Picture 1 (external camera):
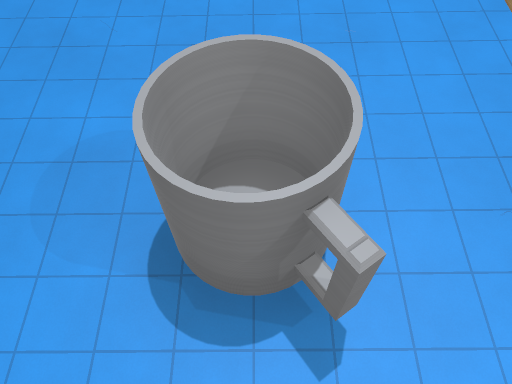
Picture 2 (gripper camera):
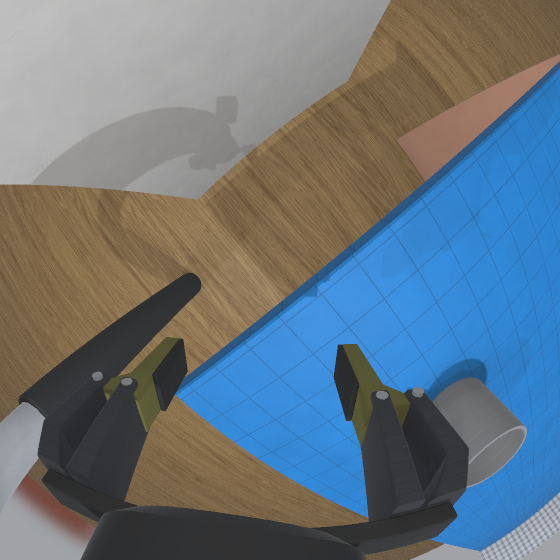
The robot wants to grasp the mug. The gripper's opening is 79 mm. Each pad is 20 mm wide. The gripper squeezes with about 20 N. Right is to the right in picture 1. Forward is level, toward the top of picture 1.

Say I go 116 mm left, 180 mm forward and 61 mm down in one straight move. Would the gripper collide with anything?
No
